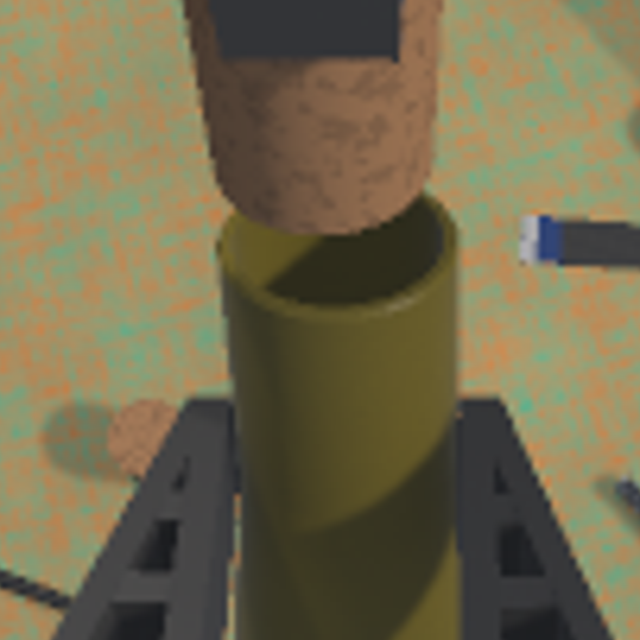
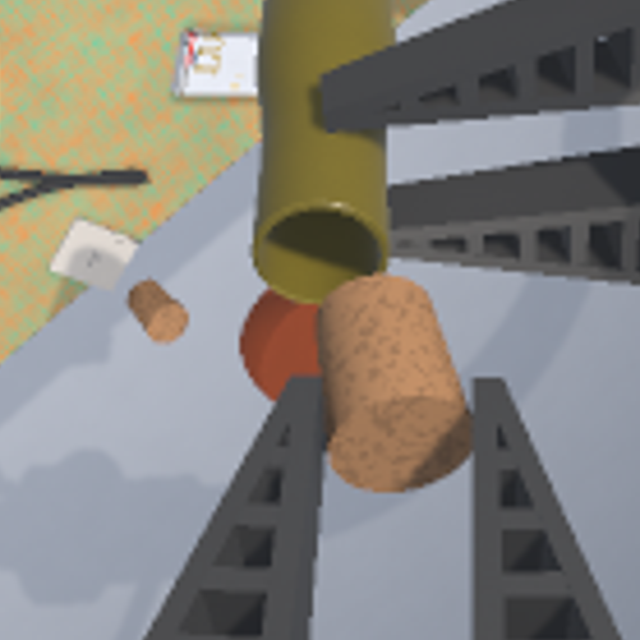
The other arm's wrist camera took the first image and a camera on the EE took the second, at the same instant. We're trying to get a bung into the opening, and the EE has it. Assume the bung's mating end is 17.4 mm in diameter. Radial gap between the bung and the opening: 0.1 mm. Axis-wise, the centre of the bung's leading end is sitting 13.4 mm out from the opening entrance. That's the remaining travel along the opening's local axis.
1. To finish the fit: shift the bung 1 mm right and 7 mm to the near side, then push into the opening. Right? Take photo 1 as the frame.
No. That move goes the wrong way. Swing the bung's tail end 7° to the far side, pivoting on its leading end. Shift the bung 1 mm right and 7 mm to the far side. Then guide it straight in.
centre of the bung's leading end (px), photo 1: (322, 157)
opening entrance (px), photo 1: (337, 237)
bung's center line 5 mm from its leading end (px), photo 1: (319, 106)
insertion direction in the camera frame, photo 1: [0.00, 0.86, 0.51]
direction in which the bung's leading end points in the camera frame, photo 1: [0.00, 0.78, 0.62]
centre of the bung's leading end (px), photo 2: (374, 319)
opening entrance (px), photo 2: (320, 257)
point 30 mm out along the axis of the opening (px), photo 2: (317, 414)
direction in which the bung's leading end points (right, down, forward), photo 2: [-0.20, -0.57, 0.79]
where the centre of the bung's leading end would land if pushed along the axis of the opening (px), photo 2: (372, 254)
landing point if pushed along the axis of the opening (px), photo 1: (329, 296)

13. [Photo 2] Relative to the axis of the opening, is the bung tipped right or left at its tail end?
right

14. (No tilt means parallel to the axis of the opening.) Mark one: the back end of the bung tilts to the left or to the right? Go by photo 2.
right
